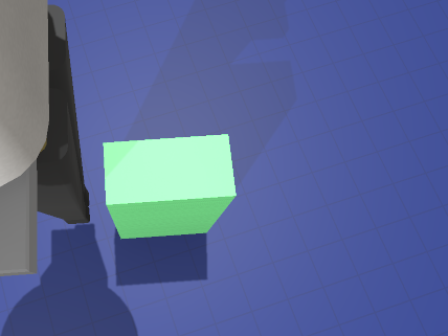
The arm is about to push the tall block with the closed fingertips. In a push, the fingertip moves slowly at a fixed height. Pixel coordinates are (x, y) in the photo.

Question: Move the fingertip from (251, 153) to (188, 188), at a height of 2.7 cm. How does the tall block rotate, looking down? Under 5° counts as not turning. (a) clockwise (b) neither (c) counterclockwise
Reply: b

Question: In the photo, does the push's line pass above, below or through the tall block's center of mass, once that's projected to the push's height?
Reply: Through it

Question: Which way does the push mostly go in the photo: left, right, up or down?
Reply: left
